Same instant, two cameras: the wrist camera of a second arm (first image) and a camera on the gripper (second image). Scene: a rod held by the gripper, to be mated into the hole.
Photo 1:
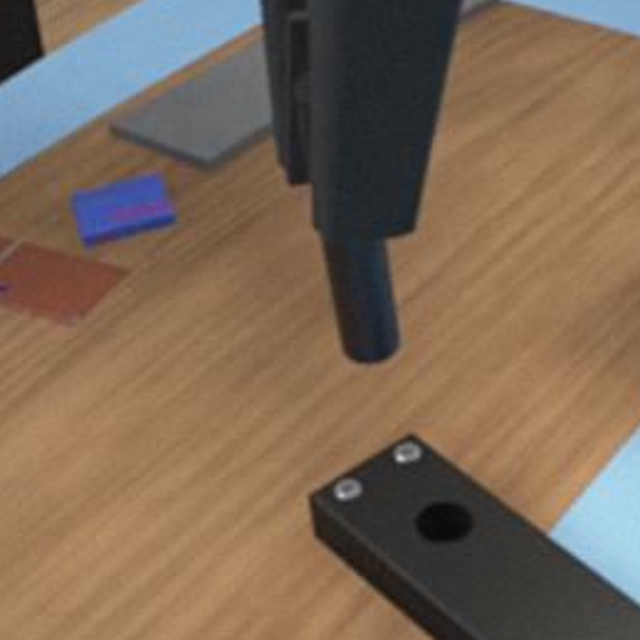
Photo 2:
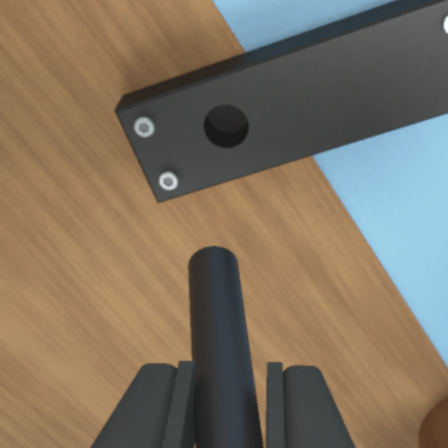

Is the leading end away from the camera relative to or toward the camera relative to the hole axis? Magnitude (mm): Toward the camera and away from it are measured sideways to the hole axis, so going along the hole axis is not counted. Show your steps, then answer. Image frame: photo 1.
Photo 1: leading end at (371, 342), hole at (444, 522)
Photo 2: leading end at (213, 266), hole at (226, 126)
Let g be the gap along the axis, d the offset away from photo 1's camera, and s the offset to the right in photo 1
s ≈ -10.0 mm
In photo 1 it looks 28.6 mm out along the axis: 0.7 g + 0.72 d + 0.02 s = 28.6
In photo 2 it looks 1.4 mm across the axis (right is positive): -0.99 d + 0.15 s = 1.4
Solving: g = 44.2 mm, d = -2.9 mm
=> Toward, 2.9 mm
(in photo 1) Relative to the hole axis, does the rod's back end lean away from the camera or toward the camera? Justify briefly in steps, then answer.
If it were straight, the rod would be seen about 52° from end-on
It's seen about 44° from end-on
Its back end leans 52 - 44 = 8° toward the camera, so its leading end points away from the camera
=> Toward
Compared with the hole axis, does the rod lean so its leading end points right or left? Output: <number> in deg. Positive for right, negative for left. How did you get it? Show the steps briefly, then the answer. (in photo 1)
Leading end at (371, 342)
10 mm back along its center line: (363, 297)
If it were straight, that would be at (366, 290)
The difference has a component of 3.7 px left
At about 6.63 px/mm, that's 3.7 / 6.63 = 0.6 mm
Its back end leans asin(0.6 / 10) = 3° that way, so its leading end points right
=> 3
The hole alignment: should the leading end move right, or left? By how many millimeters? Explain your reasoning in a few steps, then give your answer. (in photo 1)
Leading end at (371, 342), hole at (444, 522)
Gap along the axis ≈ 44.4 mm
Pushed straight in, it lands at (389, 538)
Its miss has a component of 55.7 px left
Scale that way ≈ 5.57 px/mm
Offset = 55.7 / 5.57 = 10.0 mm
=> Right, 10.0 mm
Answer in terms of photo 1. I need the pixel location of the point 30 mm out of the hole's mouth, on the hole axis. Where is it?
(437, 395)
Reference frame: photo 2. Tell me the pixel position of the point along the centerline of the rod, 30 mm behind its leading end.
(224, 388)
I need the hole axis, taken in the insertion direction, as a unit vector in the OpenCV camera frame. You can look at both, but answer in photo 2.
[0.02, -0.55, 0.84]
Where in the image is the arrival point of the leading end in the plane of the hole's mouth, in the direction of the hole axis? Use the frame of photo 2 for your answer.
(225, 168)
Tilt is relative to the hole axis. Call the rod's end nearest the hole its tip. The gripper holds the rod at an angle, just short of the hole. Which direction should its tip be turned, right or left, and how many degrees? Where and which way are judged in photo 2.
Right, 8 degrees
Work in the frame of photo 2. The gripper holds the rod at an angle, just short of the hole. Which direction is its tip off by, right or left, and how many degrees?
Left, 8 degrees
